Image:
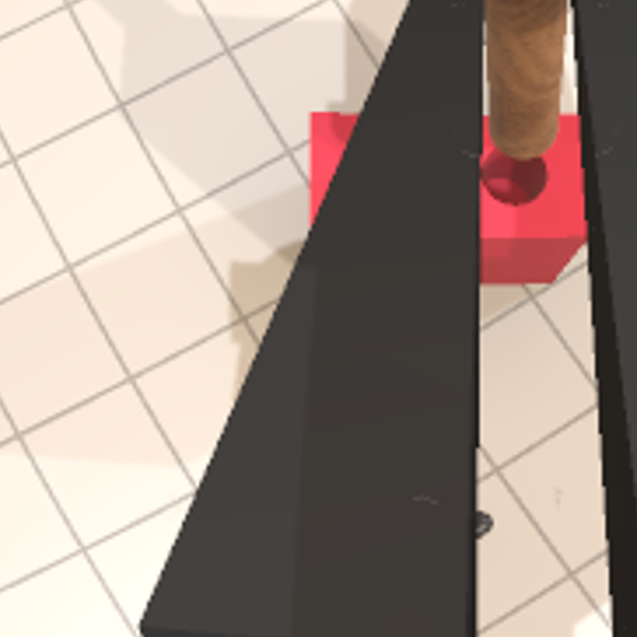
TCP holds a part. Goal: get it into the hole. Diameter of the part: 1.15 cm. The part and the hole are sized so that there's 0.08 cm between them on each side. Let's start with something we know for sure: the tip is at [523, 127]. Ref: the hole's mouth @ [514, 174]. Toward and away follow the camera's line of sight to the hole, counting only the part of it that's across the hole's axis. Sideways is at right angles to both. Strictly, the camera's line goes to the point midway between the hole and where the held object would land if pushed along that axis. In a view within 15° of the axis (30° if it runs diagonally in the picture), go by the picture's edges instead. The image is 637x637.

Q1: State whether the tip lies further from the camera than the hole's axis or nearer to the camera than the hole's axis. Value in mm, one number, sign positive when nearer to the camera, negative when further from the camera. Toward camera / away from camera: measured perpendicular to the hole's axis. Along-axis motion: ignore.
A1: +4

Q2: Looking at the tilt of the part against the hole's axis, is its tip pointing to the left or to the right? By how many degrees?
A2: right, 8 degrees

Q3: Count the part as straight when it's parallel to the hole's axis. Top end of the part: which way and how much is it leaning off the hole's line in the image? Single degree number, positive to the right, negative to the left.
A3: -8°

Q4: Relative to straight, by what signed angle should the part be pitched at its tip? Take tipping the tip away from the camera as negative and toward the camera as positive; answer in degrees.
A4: -2°

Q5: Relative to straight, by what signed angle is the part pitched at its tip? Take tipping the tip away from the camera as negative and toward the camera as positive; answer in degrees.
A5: +2°

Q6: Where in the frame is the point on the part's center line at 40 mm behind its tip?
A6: [526, 24]

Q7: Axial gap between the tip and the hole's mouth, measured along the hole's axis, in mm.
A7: Unclear at this size: probably 22 to 52 mm. A closer look would help.

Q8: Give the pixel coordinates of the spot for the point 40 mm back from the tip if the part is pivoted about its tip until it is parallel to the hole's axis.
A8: [556, 48]

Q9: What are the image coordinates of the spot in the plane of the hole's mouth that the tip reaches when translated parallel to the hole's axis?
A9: [496, 189]

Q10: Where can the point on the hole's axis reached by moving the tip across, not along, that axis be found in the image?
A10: [544, 109]

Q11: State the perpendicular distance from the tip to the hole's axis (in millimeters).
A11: 5 mm
